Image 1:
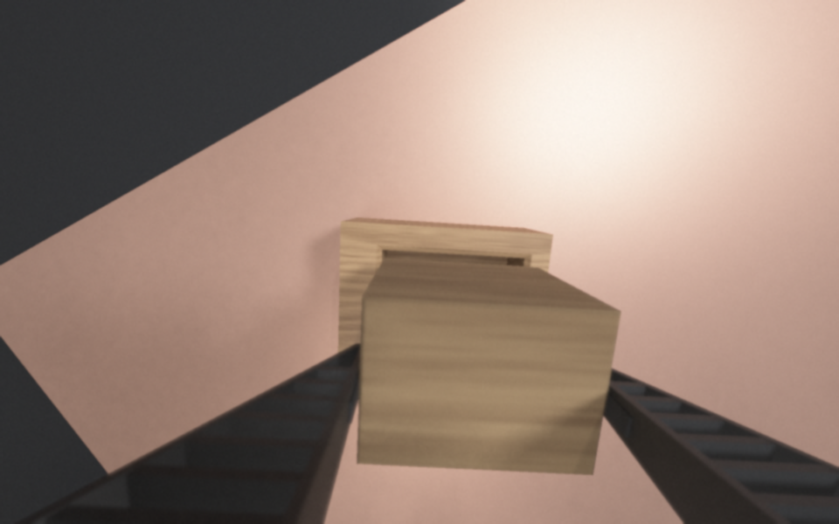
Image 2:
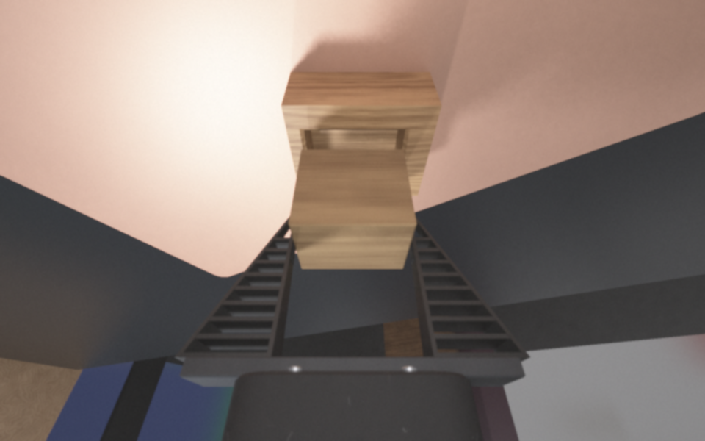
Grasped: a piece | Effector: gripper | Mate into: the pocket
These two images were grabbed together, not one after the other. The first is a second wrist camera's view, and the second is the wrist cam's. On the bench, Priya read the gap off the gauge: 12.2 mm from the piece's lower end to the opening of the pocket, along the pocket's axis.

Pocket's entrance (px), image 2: (354, 161)
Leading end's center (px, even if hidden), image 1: (456, 315)
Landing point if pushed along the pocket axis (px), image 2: (352, 161)
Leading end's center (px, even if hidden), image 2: (352, 176)
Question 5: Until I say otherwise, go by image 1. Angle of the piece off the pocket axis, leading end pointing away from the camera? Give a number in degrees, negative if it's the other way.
0.0
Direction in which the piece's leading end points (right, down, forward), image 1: [-0.01, -0.17, 0.98]
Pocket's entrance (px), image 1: (450, 305)
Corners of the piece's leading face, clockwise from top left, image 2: (302, 149), (402, 149), (393, 198), (311, 198)
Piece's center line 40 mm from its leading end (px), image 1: (477, 372)
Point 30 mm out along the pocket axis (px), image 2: (354, 199)
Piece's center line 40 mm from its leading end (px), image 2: (352, 234)
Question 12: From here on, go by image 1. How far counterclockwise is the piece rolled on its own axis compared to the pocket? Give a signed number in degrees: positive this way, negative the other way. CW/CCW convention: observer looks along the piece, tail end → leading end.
0.0
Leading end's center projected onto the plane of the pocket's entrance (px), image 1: (453, 305)
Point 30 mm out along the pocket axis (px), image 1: (460, 336)
